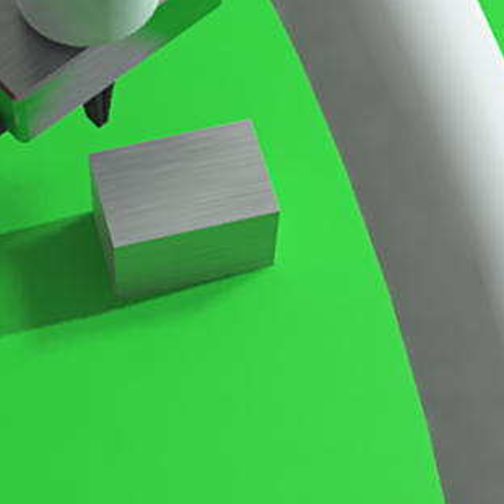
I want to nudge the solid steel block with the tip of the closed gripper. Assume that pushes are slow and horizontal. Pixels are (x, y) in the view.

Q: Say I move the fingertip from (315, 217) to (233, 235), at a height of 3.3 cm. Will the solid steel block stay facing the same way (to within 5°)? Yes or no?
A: No
